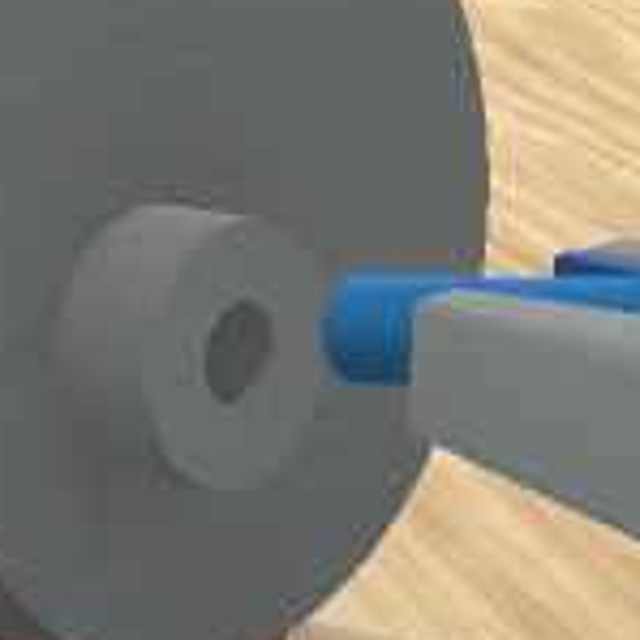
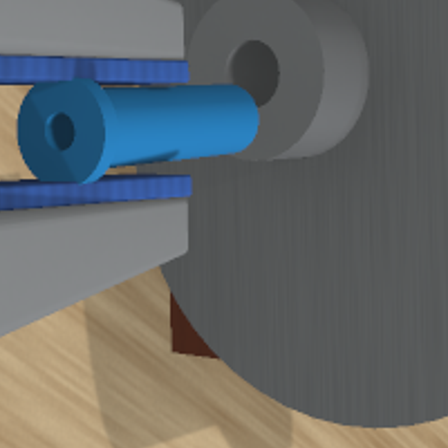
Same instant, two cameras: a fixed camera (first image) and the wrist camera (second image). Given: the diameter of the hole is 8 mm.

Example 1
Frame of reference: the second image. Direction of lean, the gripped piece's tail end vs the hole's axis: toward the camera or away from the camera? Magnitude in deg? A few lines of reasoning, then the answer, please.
Tip at (228, 118)
20 mm back along its center line: (121, 127)
If it were straight, that would be at (102, 122)
The difference has a component of 17.9 px toward the camera
At about 7.28 px/mm, that's 17.9 / 7.28 = 2.5 mm
Its tail end leans asin(2.5 / 20) = 7° that way, so its tip points away from the camera
Answer: toward, 7 degrees
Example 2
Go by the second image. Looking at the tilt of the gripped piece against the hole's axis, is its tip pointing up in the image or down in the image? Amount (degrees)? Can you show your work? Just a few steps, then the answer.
Tip at (228, 118)
20 mm back along its center line: (121, 127)
If it were straight, that would be at (102, 122)
The difference has a component of 4.0 px down in the image
At about 10.13 px/mm, that's 4.0 / 10.13 = 0.4 mm
Its tail end leans asin(0.4 / 20) = 1° that way, so its tip points up in the image
Answer: up, 1 degree
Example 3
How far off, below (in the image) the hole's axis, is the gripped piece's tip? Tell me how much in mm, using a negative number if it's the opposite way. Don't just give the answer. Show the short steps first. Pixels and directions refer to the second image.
Tip at (228, 118), hole at (251, 74)
Gap along the axis ≈ 6.8 mm
Pushed straight in, it lands at (264, 117)
Its miss has a component of 43.7 px down in the image
Scale that way ≈ 8.62 px/mm
Offset = 43.7 / 8.62 = 5.1 mm
Answer: 5.1
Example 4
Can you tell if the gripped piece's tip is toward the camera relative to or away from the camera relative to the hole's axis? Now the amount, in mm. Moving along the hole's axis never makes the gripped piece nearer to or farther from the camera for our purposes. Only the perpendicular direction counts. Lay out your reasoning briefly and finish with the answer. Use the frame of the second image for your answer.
The second image: tip at (228, 118), hole at (251, 74)
The first image: tip at (355, 330), hole at (240, 355)
Let g be the gap along the axis, d the offset away from the second image's camera, and s the offset downward in the second image
s ≈ 5.1 mm
In the second image it looks 2.5 mm out along the axis: 0.61 g + 0.79 d - 0.02 s = 2.5
In the first image it looks -3.3 mm across the axis (down is positive): 0.96 d - 0.28 s = -3.3
Solving: g = 6.8 mm, d = -2.0 mm
Answer: toward, 2.0 mm
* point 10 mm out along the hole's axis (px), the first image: (346, 374)
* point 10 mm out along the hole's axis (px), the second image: (196, 73)
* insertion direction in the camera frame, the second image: [0.68, -0.05, 0.74]
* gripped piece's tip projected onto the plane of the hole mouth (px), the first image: (284, 318)
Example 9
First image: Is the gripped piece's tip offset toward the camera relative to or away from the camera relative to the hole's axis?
away
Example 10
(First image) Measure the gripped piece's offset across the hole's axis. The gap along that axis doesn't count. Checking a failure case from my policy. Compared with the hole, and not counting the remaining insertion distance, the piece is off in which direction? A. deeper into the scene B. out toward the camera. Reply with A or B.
A
